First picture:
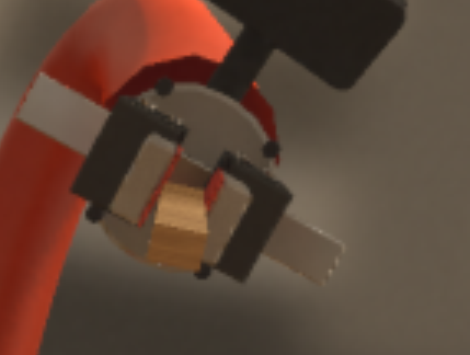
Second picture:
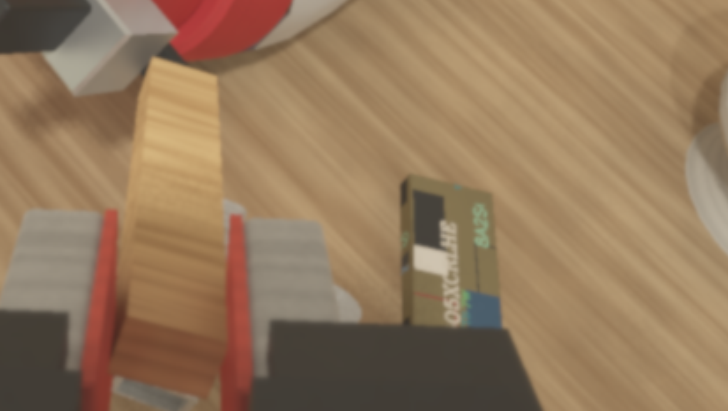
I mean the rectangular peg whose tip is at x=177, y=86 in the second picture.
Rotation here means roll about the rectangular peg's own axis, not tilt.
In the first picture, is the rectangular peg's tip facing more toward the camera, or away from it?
toward
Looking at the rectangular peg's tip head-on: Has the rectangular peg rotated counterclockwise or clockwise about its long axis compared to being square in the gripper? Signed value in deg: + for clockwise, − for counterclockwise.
-16
